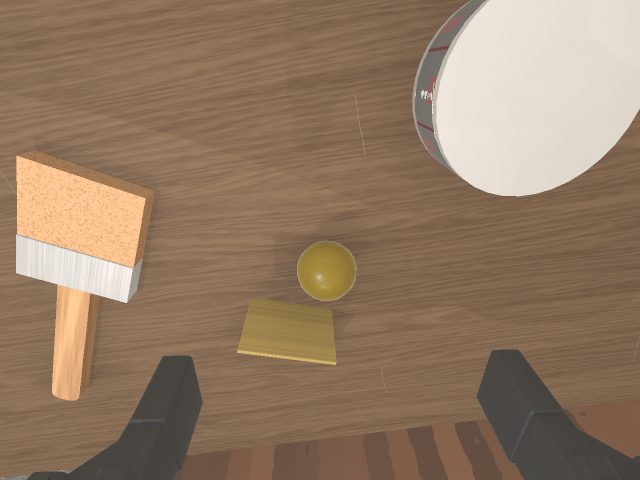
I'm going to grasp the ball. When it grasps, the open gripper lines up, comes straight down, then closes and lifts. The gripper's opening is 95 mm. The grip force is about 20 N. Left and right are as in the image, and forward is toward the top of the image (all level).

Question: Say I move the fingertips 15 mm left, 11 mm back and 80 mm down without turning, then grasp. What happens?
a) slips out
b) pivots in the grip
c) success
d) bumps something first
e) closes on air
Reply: c
